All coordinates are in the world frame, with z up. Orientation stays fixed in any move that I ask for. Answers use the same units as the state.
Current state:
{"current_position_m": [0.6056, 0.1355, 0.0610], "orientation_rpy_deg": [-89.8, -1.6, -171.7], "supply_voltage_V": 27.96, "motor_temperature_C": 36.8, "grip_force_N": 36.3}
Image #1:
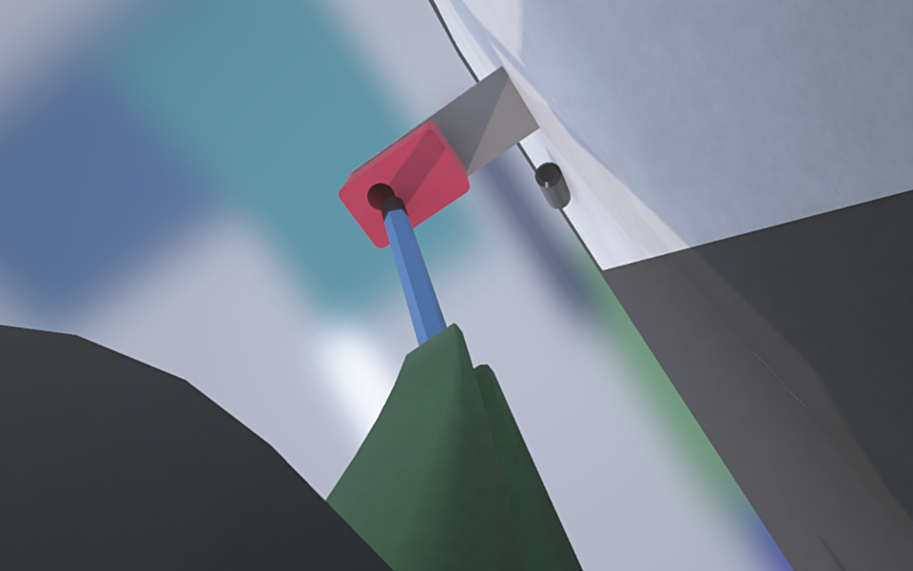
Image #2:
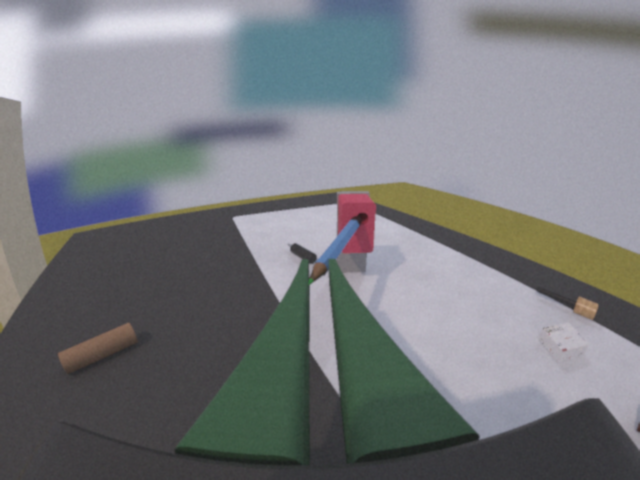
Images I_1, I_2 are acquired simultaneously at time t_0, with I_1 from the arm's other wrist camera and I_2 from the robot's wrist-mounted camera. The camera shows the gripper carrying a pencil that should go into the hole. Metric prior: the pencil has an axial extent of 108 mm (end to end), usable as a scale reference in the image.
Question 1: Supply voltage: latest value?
27.96 V

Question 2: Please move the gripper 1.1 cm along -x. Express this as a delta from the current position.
[-0.0110, 0.0000, 0.0000]
